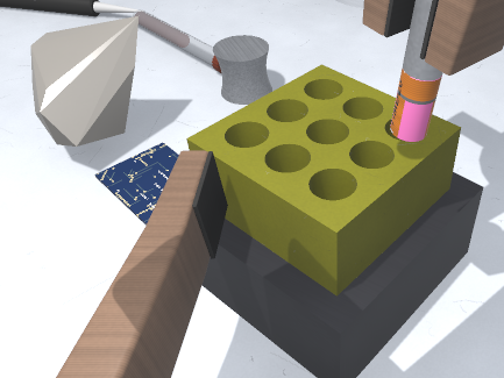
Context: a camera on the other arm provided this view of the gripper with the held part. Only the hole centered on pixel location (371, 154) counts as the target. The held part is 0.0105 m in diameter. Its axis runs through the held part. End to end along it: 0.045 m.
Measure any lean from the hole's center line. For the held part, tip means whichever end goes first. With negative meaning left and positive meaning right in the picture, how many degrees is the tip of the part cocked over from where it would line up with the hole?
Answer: -5°
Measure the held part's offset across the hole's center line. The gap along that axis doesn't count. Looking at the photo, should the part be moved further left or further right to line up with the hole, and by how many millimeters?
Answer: Further left, 10 mm
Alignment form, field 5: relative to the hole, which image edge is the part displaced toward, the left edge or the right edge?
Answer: Right edge
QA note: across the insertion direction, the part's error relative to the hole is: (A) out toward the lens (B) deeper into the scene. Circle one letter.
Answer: B
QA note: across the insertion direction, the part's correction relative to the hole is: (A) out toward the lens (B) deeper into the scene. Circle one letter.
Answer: A
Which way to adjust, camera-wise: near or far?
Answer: Near.
